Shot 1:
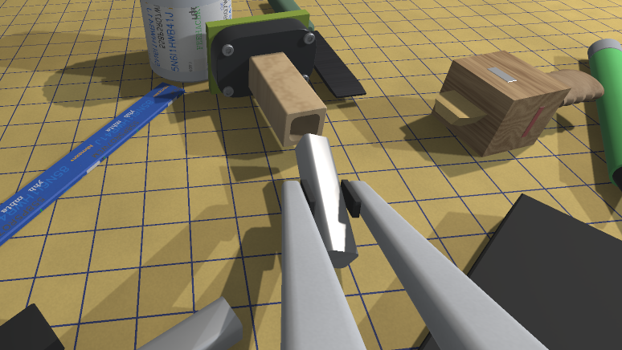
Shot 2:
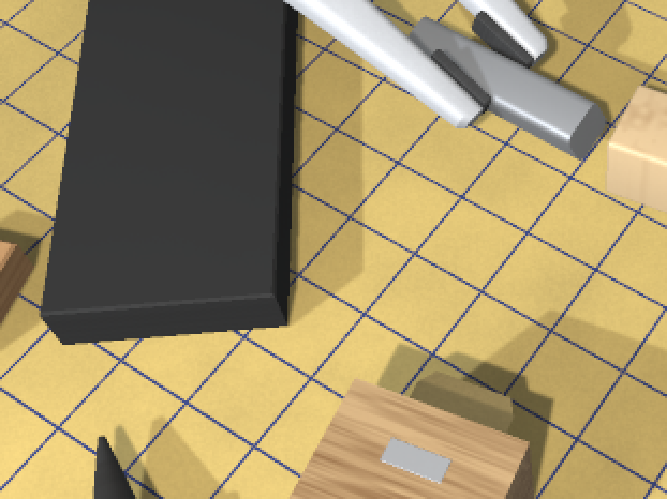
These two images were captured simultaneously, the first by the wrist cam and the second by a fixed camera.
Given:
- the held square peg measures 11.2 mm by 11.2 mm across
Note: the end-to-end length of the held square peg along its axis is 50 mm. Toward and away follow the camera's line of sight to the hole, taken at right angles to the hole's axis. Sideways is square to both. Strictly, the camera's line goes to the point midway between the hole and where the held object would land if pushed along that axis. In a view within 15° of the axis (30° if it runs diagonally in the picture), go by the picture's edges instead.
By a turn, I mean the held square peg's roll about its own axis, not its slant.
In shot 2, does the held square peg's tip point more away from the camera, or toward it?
toward

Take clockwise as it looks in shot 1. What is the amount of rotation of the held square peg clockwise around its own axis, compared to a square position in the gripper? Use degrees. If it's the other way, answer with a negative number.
18

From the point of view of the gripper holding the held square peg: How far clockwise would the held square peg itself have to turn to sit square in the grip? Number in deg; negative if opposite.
-18

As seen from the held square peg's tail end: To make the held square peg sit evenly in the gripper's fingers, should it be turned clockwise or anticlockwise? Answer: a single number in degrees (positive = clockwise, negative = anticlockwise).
-18

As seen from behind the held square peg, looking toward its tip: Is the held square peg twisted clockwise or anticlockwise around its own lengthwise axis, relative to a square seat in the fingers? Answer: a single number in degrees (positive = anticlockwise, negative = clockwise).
-18
